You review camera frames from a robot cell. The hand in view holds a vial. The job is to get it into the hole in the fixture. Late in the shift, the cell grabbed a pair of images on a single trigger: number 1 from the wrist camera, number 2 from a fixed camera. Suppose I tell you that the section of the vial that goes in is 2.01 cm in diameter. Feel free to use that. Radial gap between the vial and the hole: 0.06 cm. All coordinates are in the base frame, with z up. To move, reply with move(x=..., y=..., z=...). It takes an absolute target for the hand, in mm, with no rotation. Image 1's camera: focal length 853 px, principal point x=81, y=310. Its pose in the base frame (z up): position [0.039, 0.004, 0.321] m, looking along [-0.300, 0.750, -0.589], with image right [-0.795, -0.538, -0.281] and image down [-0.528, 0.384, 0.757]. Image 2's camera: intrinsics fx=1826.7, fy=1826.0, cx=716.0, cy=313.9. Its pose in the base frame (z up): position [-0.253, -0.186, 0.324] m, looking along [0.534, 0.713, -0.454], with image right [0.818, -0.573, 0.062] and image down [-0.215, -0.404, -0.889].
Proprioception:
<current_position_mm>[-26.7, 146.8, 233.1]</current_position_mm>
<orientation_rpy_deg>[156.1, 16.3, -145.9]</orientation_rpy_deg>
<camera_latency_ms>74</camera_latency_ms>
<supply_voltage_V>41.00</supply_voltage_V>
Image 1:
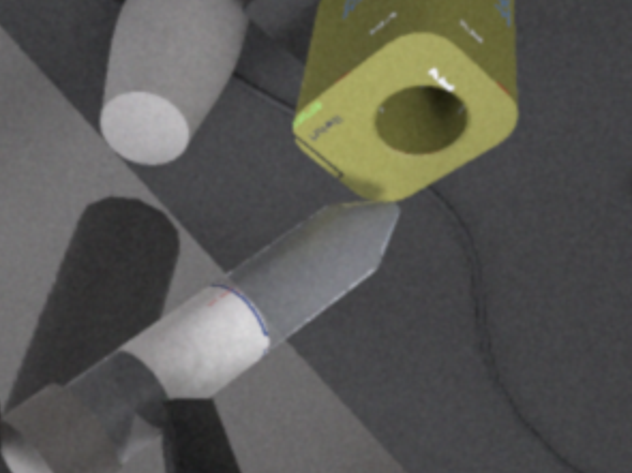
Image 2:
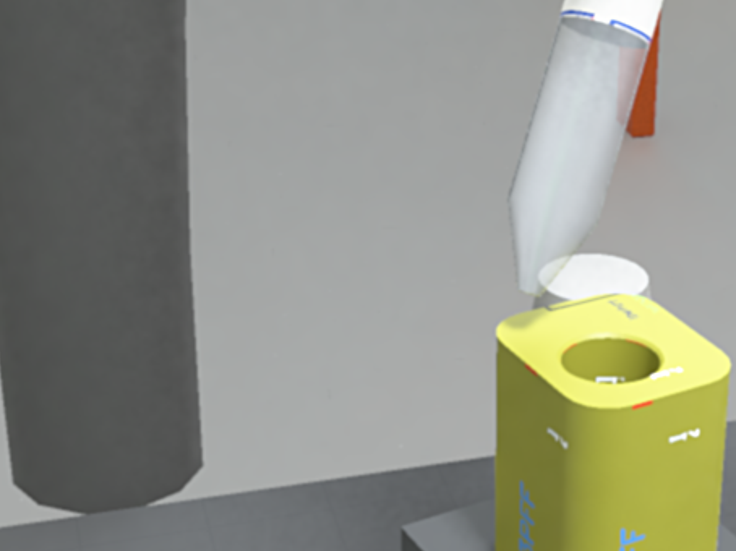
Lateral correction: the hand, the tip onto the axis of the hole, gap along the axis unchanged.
move(x=-16.2, y=129.9, z=233.1)
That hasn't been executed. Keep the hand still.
move(x=-26.7, y=146.8, z=233.1)
